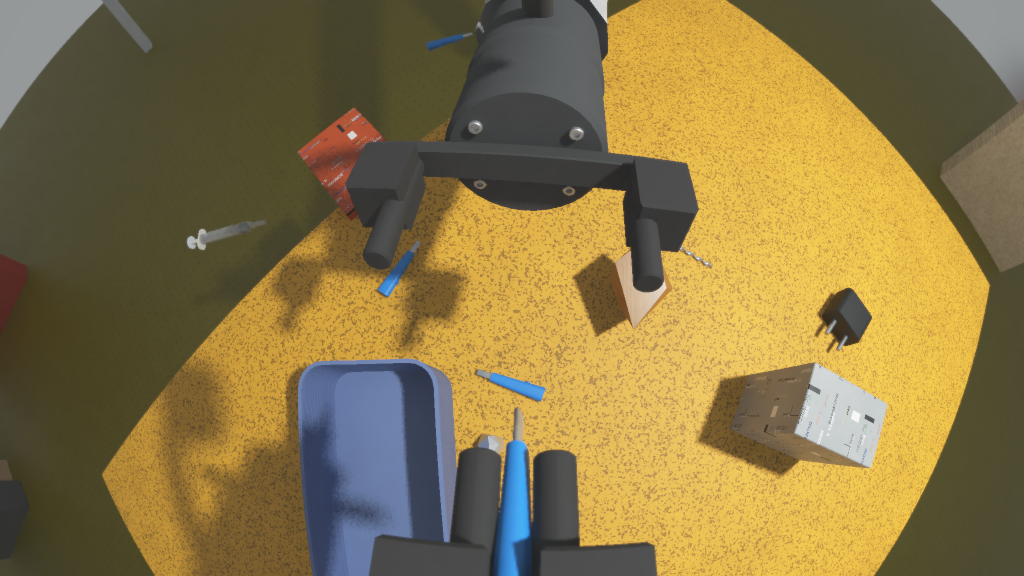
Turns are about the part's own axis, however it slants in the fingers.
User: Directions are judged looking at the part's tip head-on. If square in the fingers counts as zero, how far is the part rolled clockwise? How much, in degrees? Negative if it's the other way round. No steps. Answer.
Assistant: 16

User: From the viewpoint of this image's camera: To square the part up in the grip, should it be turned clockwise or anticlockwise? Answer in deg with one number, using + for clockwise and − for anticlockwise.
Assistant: 16

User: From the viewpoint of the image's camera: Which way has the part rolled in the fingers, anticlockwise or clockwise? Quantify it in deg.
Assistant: Anticlockwise, 16°
